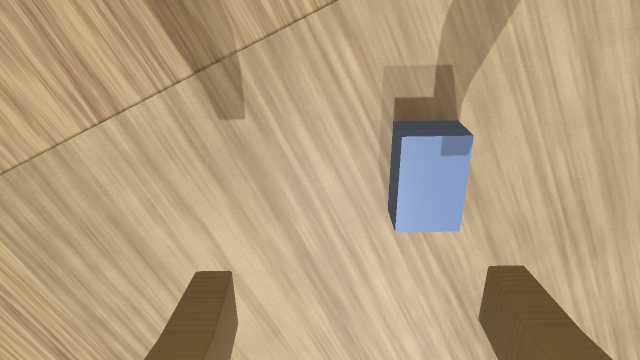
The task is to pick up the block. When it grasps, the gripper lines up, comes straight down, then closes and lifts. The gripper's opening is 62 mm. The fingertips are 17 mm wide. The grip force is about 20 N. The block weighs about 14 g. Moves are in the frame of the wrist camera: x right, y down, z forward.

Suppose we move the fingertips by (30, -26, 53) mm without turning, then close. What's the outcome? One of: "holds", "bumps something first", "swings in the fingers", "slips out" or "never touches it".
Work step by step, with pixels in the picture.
Open fingertips: (342, 188) and (508, 185)
Their height above the table: 10 mm
Way in: clear.
The fingers overlap it by 8 mm from their tips.
Width at the pads: 23 mm
Once gripped, the pads press on it head-on.
Weight: about 14 g
Center of mass: (426, 176), 4 mm horizontally from the middle of where it's gripped
The pads can hold that.
Answer: holds

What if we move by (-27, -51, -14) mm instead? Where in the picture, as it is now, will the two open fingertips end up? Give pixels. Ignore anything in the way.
(100, 83) and (385, 79)

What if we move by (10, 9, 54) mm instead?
(289, 281) and (453, 278)
